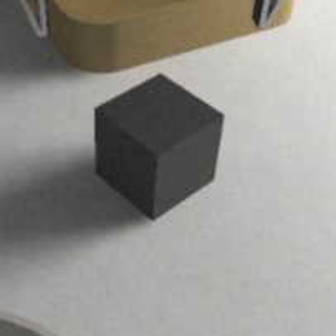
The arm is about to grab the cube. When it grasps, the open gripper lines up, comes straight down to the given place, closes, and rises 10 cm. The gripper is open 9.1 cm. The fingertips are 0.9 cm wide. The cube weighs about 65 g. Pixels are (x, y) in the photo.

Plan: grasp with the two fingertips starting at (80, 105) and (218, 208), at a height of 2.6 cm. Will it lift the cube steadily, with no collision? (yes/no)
yes
